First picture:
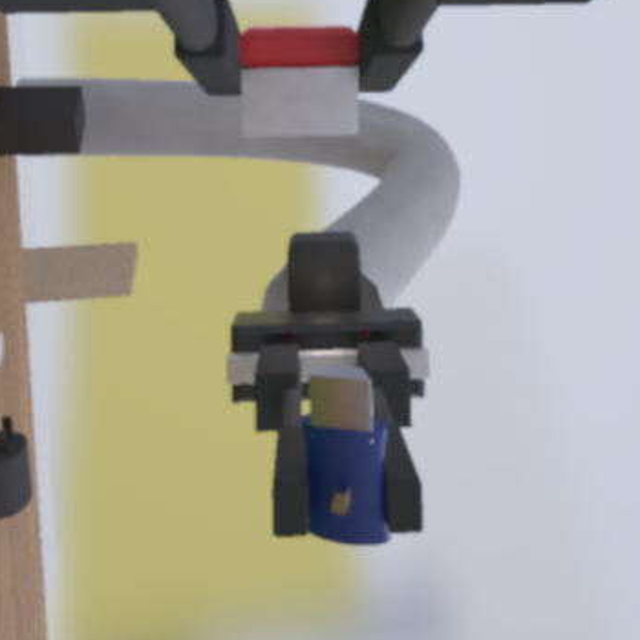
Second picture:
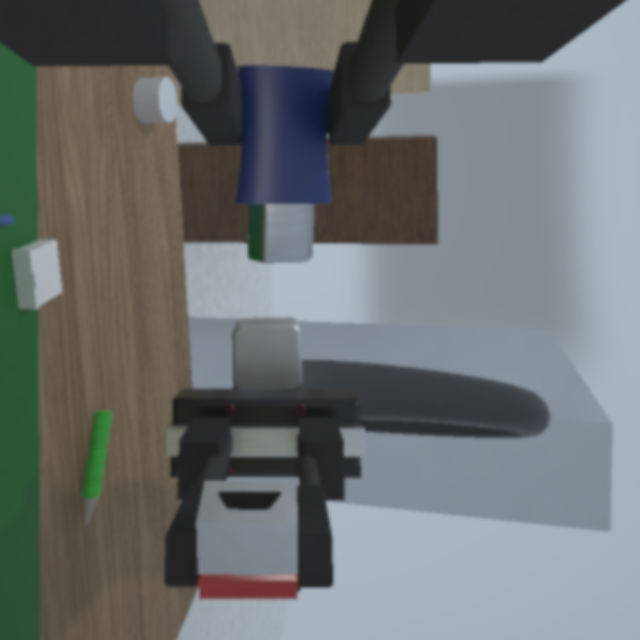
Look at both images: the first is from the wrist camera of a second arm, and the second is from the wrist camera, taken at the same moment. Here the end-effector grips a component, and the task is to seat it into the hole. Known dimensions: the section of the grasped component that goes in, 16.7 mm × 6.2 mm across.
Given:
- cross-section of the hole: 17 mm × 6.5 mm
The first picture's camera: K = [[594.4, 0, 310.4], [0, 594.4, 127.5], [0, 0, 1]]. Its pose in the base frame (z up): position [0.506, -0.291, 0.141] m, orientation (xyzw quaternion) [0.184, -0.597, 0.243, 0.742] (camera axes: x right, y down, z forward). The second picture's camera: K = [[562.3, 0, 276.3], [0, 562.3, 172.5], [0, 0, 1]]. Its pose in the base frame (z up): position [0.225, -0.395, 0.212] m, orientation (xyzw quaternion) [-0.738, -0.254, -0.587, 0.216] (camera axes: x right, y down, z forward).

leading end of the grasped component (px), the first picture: (341, 371)
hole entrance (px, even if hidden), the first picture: (300, 128)
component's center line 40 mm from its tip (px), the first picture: (346, 510)
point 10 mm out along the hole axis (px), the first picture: (301, 169)
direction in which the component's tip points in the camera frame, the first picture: [-0.04, -0.99, -0.11]
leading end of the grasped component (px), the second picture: (283, 260)
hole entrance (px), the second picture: (248, 500)
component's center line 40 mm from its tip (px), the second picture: (286, 96)
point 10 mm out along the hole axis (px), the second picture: (248, 466)
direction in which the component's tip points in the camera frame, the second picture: [-0.02, 1.00, 0.04]
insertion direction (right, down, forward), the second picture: [0.01, 0.99, 0.15]
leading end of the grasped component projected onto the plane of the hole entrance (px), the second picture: (284, 509)
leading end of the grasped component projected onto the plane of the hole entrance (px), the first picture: (339, 124)
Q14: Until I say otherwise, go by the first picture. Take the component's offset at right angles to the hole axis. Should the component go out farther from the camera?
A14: No
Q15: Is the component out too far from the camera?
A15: Yes
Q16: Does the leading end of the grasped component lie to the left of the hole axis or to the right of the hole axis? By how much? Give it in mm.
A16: right, 9 mm
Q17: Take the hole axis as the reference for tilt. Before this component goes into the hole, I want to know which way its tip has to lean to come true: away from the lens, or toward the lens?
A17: Toward the lens
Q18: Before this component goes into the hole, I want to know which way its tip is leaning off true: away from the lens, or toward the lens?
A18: Away from the lens
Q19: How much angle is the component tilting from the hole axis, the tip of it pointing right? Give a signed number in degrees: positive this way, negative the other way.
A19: -2
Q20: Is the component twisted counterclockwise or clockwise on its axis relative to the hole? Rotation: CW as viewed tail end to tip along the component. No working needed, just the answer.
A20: counterclockwise
